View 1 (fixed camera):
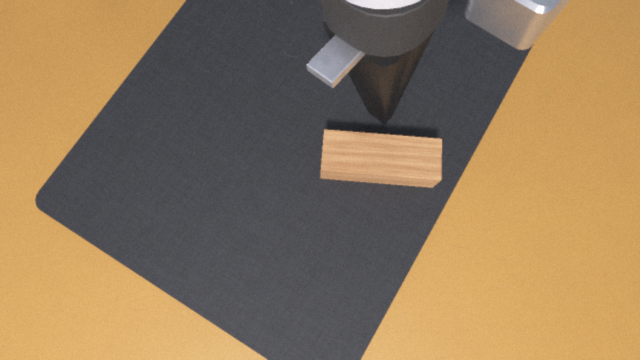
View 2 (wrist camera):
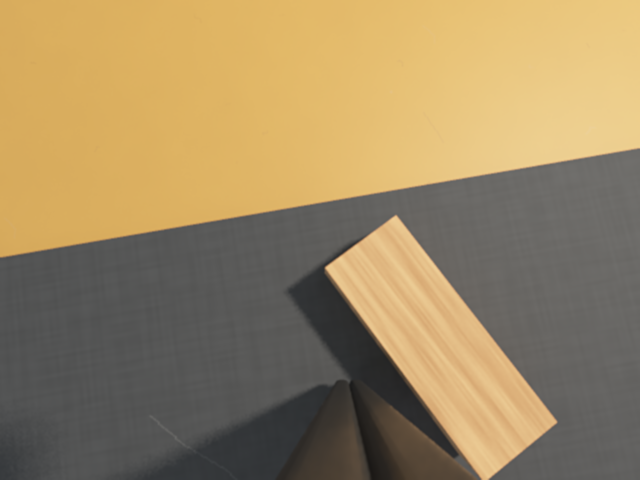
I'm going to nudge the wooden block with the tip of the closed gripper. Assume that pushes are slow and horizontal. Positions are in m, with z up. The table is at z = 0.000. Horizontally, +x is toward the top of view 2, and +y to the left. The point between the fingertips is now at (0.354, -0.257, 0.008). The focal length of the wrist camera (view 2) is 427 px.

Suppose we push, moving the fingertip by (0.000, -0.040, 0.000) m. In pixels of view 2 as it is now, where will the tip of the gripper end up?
(457, 399)

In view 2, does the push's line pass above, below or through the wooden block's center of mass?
Below it

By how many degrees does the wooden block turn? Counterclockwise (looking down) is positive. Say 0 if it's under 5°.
24

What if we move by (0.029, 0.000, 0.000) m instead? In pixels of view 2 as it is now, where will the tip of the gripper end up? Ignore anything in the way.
(347, 319)

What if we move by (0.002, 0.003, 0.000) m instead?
(340, 396)
